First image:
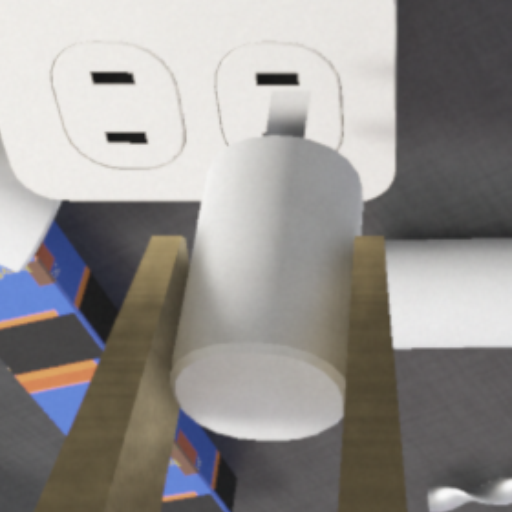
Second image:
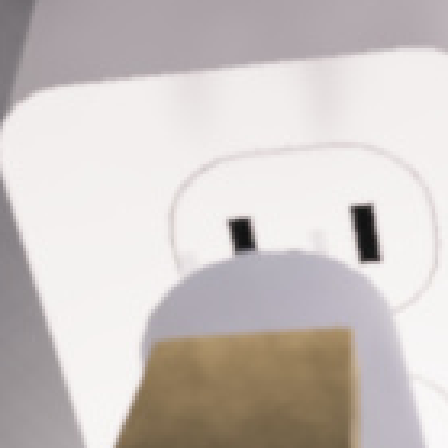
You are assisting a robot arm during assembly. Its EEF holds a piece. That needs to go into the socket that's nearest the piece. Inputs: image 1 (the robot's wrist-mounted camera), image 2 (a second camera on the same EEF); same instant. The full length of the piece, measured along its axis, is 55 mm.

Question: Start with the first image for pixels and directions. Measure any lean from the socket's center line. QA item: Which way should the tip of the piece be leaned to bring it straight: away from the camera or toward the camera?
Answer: The tip should be leaned 7° away from the camera.
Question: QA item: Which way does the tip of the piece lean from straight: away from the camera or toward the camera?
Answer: The tip leans 7° toward the camera.
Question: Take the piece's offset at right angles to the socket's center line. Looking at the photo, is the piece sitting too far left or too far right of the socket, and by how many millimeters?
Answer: Too far right, 3 mm
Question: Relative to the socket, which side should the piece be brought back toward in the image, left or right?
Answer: Left
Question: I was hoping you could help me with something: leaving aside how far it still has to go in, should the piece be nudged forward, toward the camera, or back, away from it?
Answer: back
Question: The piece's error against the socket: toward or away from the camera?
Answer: Toward
